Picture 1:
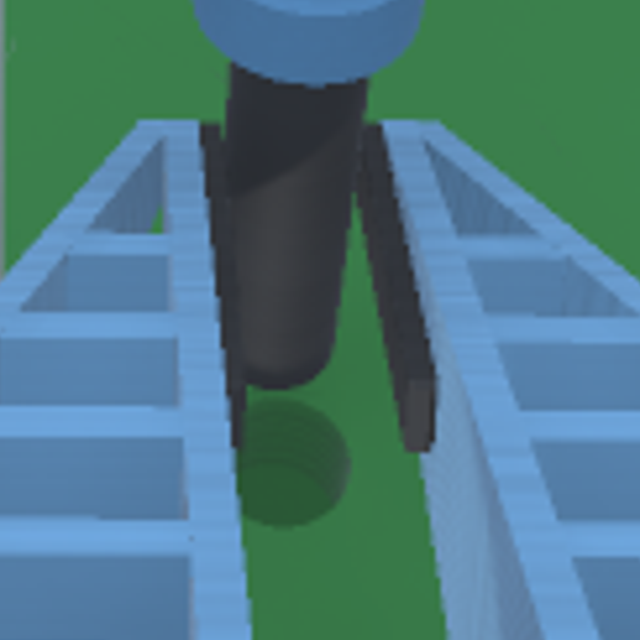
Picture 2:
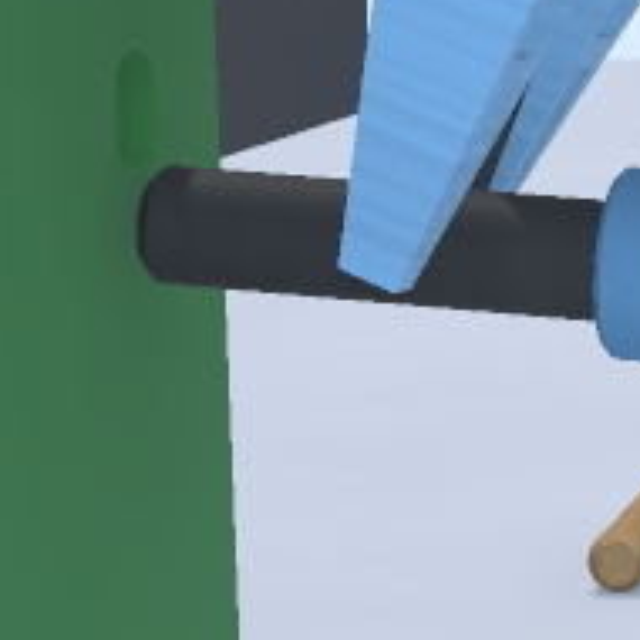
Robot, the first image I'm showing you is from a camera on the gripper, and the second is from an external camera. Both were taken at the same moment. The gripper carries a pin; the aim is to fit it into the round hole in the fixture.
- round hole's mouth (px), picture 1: (280, 461)
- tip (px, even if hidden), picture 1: (271, 346)
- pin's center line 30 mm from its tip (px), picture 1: (303, 29)
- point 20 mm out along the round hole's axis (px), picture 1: (302, 289)
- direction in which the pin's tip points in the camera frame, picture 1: [-0.02, 0.76, 0.65]
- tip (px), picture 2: (150, 222)
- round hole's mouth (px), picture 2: (135, 110)
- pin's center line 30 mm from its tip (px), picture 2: (585, 259)
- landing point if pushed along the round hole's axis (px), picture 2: (139, 222)
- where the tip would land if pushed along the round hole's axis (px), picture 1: (270, 352)
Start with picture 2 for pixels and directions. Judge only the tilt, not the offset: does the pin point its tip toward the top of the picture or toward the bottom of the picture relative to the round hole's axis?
up
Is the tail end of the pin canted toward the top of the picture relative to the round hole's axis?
no
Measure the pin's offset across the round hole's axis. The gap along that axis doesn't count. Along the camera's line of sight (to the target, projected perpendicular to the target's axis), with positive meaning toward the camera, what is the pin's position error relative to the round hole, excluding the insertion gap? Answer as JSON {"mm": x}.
{"mm": -0.9}
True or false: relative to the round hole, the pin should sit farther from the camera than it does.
False
